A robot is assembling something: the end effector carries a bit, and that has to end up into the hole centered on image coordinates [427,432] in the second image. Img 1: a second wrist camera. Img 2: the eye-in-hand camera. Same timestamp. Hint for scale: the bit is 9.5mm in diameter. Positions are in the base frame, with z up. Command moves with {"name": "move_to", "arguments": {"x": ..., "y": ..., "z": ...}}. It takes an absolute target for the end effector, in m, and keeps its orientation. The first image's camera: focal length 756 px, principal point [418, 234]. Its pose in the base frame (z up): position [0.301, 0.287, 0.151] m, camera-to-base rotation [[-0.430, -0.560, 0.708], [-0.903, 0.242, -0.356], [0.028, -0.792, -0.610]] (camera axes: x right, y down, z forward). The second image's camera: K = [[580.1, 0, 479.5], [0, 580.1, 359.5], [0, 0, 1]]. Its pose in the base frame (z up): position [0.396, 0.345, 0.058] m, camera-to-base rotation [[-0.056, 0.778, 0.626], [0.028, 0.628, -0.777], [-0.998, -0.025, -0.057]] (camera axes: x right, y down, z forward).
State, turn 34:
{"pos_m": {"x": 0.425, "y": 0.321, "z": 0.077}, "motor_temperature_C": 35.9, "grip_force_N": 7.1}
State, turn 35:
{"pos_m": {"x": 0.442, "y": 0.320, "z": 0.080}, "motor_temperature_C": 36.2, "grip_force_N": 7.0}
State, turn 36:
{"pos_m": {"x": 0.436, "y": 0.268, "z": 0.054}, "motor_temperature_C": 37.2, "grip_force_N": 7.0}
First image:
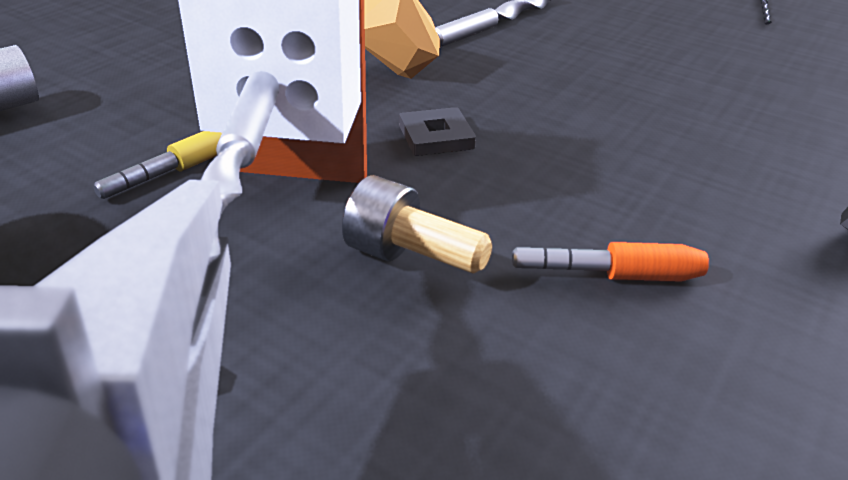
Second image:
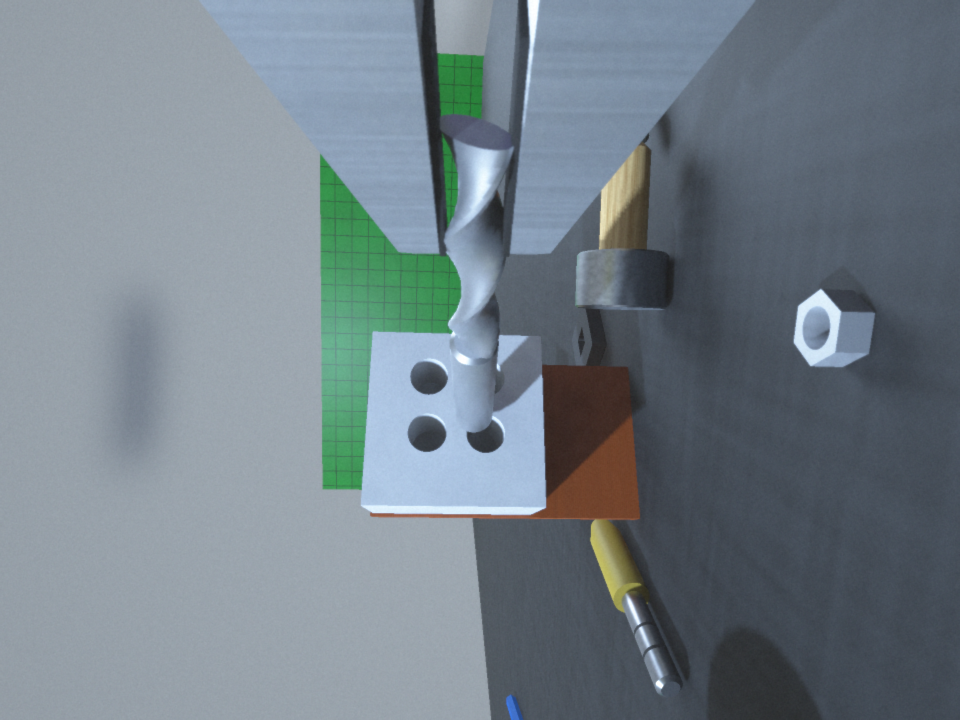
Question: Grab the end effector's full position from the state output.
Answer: {"x": 0.436, "y": 0.268, "z": 0.054}
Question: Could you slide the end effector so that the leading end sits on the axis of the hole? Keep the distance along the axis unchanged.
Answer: {"name": "move_to", "arguments": {"x": 0.438, "y": 0.272, "z": 0.066}}
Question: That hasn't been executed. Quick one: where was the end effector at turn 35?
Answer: {"x": 0.442, "y": 0.320, "z": 0.080}
